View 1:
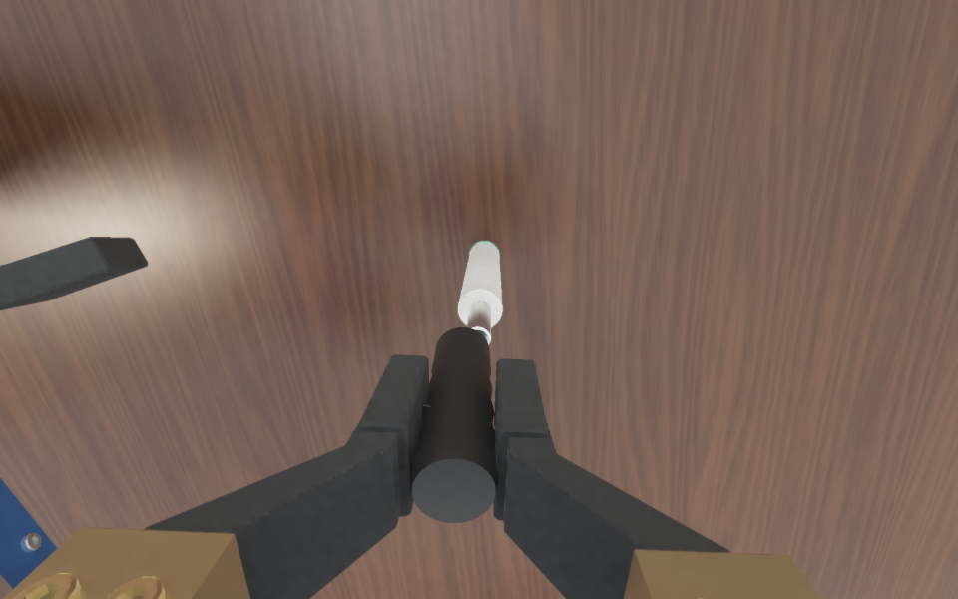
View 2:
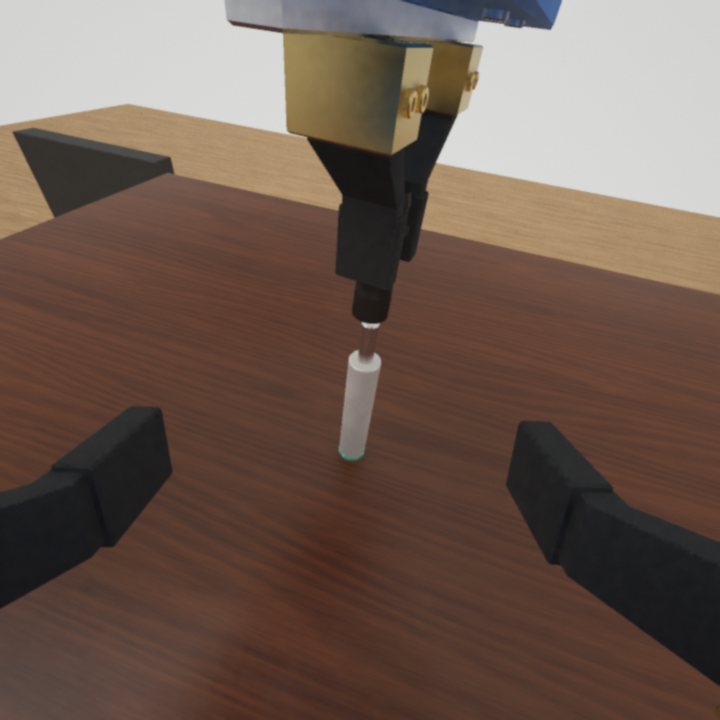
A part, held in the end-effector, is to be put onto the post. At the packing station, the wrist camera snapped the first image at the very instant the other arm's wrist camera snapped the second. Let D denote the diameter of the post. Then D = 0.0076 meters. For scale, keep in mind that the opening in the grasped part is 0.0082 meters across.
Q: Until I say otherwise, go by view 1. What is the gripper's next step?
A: Swing the part's rear end 2.3° left, pivoting on its leading end. Shift the part 3.9 mm right and 0.6 mm closer to the camera. Then guide it straight on.
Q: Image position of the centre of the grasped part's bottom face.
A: (462, 351)
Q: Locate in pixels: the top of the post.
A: (477, 339)
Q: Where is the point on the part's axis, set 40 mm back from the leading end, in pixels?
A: (456, 454)
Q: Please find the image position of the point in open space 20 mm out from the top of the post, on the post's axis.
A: (474, 376)
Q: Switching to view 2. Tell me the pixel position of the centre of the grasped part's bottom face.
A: (369, 313)
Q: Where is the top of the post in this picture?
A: (370, 321)
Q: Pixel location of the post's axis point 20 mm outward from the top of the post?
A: (376, 281)
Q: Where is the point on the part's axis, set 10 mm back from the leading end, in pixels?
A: (373, 292)
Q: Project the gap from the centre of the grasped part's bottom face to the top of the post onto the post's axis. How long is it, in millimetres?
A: 6.9 mm
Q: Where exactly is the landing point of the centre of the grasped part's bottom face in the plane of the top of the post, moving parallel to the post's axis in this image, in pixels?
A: (367, 327)
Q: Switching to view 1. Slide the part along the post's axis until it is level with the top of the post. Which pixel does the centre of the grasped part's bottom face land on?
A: (464, 340)
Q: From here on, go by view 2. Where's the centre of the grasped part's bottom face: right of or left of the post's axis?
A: left
